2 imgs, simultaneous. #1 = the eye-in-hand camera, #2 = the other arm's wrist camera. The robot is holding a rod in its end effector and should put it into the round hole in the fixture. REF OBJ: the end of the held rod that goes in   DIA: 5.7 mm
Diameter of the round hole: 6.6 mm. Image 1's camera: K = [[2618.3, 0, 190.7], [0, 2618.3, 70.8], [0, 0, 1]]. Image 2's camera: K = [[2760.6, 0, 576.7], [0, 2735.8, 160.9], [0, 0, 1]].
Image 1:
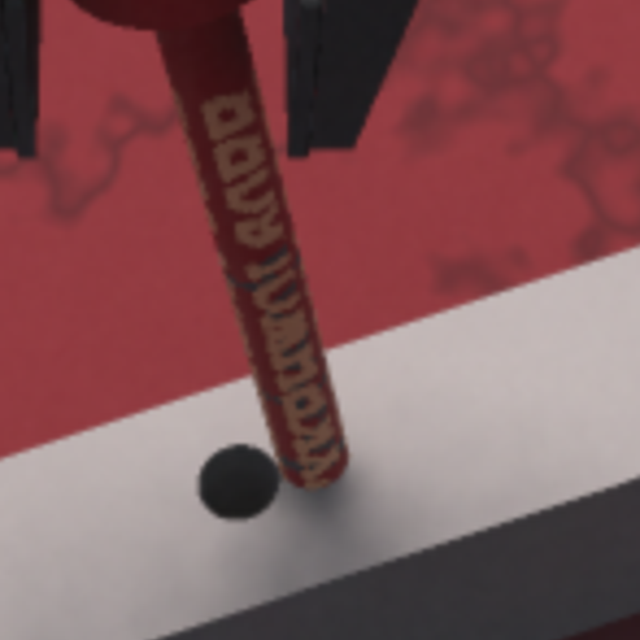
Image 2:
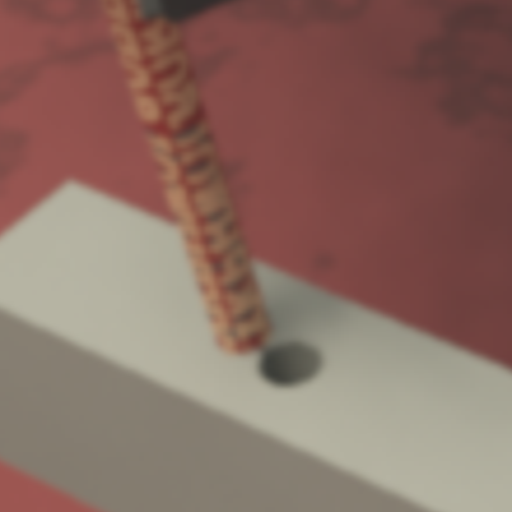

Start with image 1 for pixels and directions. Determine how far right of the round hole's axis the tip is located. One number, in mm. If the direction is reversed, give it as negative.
+6.2
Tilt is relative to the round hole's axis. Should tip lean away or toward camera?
away
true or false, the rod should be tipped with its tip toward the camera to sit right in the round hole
false
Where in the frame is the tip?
(314,460)
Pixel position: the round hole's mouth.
(238,482)
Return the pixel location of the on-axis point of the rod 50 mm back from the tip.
(204,46)
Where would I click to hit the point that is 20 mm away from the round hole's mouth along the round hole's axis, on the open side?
(195,362)
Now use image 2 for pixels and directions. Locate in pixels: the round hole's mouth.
(290,364)
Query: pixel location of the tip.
(245,337)
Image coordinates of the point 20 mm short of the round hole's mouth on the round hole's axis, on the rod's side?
(263,210)
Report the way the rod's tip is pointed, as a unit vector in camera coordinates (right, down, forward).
[0.14, 0.73, 0.67]
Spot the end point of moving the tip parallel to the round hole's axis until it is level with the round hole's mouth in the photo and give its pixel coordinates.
(245,340)
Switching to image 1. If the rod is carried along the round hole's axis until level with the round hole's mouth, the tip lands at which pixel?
(314,462)
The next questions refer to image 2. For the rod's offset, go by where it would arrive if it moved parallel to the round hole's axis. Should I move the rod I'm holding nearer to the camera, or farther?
I should move it nearer.
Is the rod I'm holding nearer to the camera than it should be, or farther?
It's farther than it should be.
